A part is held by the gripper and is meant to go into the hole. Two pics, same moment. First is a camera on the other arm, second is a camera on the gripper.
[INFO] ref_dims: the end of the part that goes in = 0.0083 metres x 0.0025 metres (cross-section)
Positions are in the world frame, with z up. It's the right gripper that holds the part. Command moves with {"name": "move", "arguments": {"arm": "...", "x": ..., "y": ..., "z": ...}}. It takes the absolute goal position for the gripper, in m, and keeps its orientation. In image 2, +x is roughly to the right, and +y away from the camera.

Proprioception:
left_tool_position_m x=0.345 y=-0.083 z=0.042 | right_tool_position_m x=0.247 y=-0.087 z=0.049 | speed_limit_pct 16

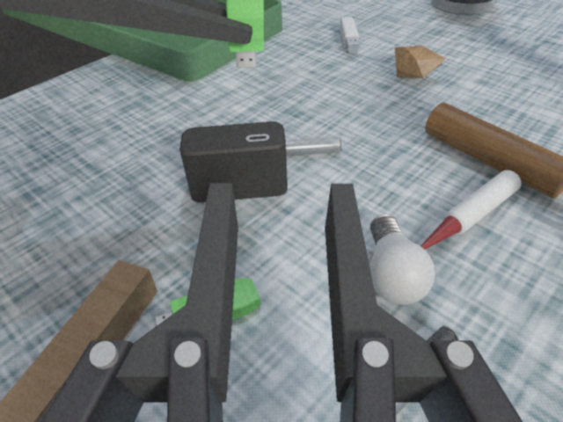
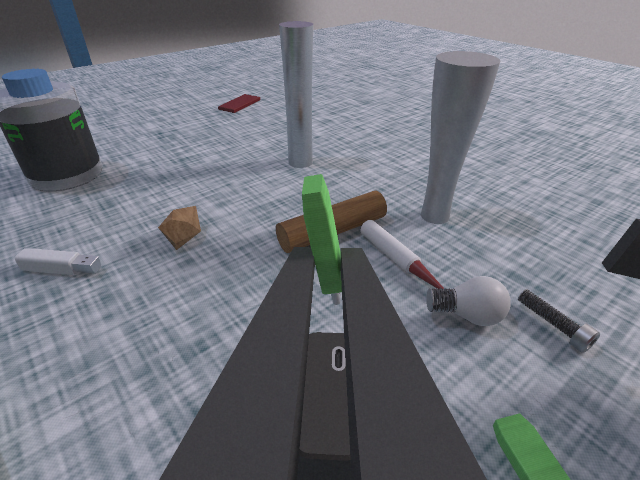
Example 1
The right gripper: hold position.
{"name": "move", "arguments": {"arm": "right", "x": 0.247, "y": -0.087, "z": 0.049}}

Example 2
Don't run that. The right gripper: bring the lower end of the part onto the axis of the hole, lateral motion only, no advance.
{"name": "move", "arguments": {"arm": "right", "x": 0.249, "y": -0.085, "z": 0.049}}
